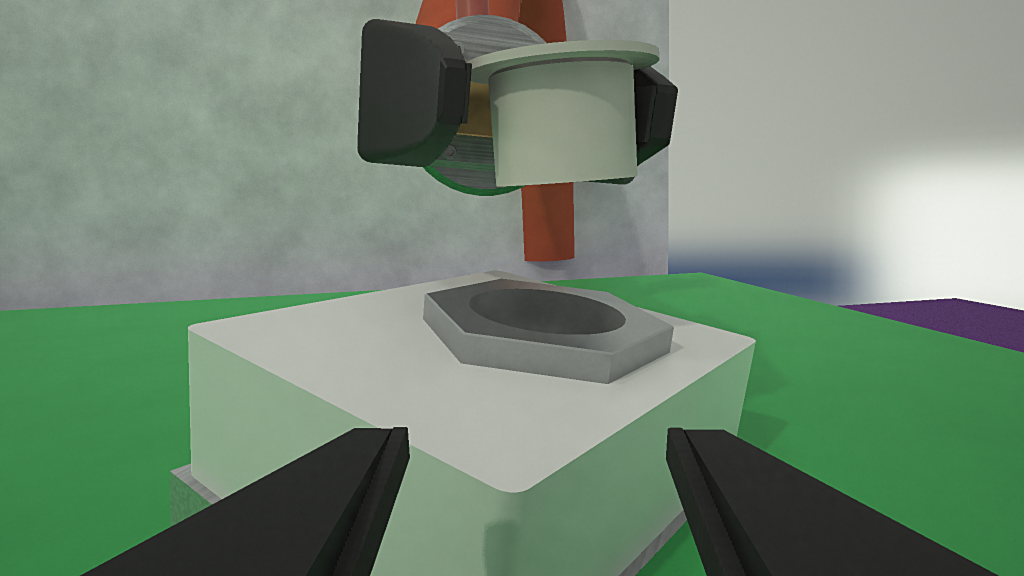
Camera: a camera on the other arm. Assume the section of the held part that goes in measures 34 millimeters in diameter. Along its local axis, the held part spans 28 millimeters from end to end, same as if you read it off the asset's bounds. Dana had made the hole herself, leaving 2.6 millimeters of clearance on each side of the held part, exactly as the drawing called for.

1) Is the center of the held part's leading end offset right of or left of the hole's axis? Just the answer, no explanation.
right
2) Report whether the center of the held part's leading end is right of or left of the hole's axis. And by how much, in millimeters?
1.0 mm right
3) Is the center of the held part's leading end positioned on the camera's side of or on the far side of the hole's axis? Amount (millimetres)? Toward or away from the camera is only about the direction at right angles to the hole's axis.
3.4 mm to the far side
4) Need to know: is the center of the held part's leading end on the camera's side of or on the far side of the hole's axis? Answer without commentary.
far side
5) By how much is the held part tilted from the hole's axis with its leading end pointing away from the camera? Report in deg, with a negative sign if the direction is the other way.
-3.1
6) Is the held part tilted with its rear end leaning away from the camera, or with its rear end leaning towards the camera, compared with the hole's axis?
away
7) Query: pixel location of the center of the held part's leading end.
x=566, y=181
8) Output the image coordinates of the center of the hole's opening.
x=547, y=309
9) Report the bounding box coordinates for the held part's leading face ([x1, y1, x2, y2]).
[496, 176, 637, 186]
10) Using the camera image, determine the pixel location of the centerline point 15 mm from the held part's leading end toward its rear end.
x=562, y=117
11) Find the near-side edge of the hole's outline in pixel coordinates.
x=544, y=332
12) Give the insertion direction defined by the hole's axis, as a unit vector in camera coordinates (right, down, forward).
[-0.10, 0.97, 0.24]
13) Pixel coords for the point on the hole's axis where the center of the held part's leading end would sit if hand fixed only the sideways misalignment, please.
x=562, y=181
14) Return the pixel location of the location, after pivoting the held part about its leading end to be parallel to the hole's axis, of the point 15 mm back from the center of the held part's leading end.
x=573, y=117
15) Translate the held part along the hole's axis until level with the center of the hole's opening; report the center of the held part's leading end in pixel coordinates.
x=551, y=306
